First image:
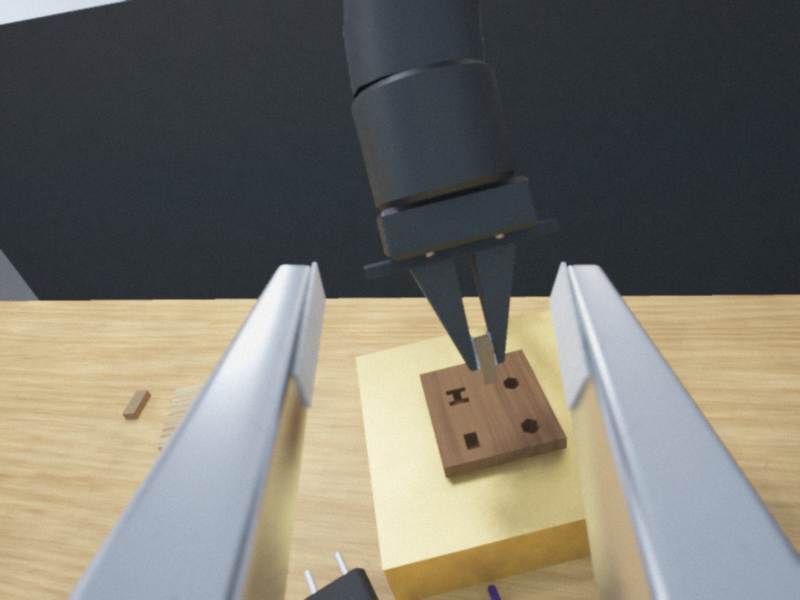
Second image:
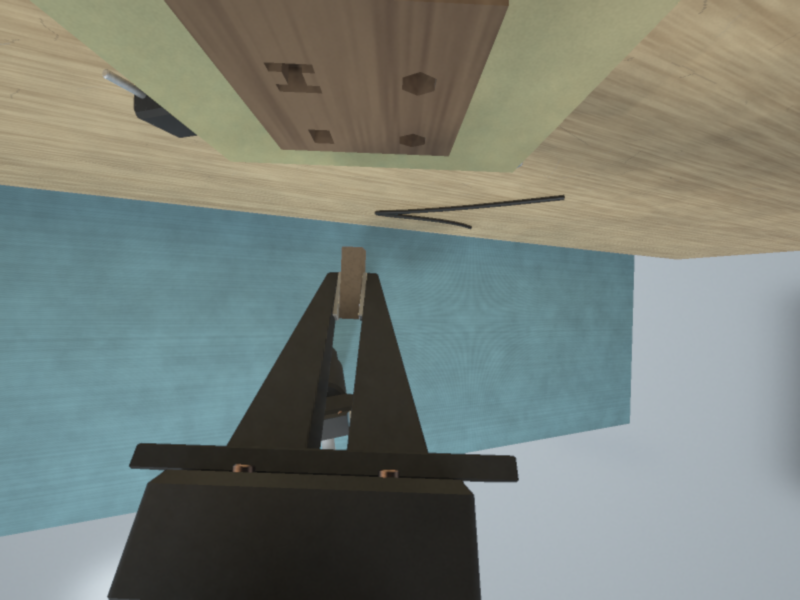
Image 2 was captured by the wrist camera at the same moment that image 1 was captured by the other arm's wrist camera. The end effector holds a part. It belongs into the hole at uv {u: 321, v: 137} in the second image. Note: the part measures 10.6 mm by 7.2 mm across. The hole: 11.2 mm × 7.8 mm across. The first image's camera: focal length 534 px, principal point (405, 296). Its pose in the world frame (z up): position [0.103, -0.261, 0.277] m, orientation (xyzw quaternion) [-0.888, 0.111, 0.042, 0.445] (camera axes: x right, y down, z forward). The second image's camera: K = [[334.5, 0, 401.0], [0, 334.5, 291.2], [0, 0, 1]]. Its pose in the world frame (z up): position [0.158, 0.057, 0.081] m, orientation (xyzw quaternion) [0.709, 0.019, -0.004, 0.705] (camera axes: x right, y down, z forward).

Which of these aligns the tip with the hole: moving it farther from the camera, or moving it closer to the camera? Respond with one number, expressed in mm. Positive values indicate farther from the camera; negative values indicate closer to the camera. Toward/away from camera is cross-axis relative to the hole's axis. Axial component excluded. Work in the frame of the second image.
7
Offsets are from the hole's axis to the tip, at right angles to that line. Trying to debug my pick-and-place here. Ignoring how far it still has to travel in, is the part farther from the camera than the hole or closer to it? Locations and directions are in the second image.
Closer
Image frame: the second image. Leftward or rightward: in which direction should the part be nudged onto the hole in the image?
Leftward
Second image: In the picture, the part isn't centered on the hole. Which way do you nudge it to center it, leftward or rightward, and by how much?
Leftward, 13 mm
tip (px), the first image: (487, 376)
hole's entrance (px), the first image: (471, 440)
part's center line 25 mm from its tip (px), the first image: (483, 343)
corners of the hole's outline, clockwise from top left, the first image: (462, 434), (475, 431), (481, 446), (467, 450)
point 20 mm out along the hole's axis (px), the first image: (468, 418)
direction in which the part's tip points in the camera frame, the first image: [0.18, 0.77, 0.61]
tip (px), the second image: (354, 248)
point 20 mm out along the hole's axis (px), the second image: (320, 189)
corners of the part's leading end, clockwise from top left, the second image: (341, 246), (362, 247), (366, 250), (347, 250)
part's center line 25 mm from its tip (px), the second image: (351, 316)
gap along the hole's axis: 43 mm
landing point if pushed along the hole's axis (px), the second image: (358, 132)
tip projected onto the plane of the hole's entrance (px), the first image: (493, 427)
